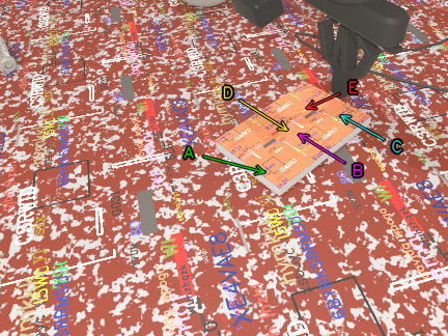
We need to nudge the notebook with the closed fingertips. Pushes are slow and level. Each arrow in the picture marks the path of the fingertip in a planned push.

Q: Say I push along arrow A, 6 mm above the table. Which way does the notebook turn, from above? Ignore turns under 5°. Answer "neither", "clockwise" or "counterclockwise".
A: counterclockwise
